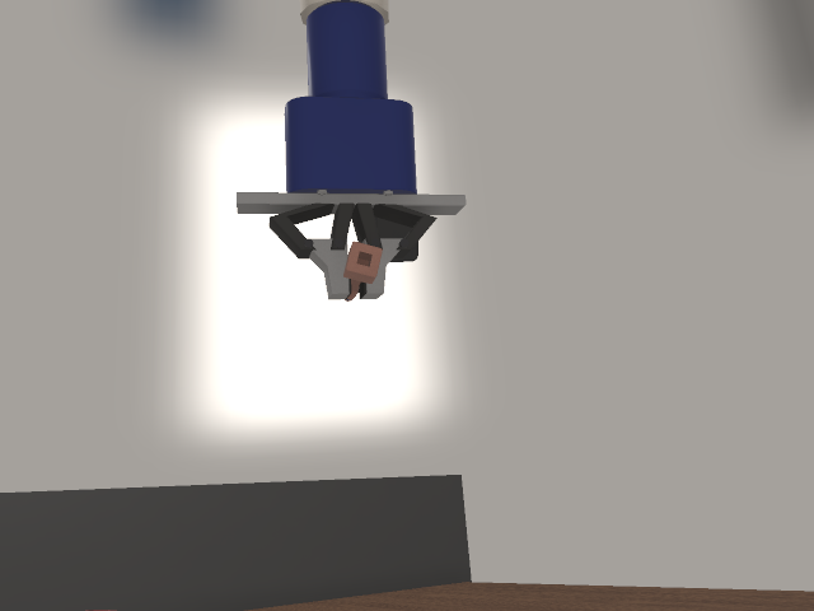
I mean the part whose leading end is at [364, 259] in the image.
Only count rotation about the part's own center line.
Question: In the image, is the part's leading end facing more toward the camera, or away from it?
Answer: toward

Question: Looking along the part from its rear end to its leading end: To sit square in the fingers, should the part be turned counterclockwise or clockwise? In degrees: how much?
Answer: clockwise, 16°
